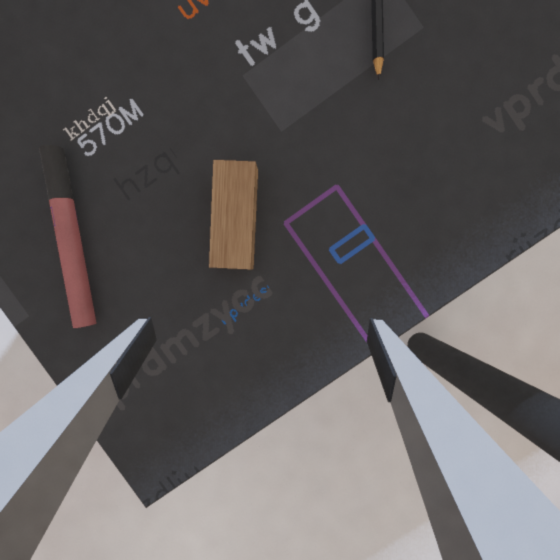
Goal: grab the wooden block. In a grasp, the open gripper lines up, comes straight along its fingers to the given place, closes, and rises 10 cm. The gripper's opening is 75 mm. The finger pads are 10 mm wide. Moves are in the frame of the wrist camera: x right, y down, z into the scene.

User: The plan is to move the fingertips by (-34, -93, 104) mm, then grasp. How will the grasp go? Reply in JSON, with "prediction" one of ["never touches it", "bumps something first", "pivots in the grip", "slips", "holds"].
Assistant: {"prediction": "never touches it"}

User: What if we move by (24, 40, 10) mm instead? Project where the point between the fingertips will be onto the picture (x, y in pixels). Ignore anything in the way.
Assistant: (325, 429)

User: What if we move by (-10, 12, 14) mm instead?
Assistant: (236, 353)

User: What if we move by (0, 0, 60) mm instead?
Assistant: (267, 311)

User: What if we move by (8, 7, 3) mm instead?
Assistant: (281, 345)
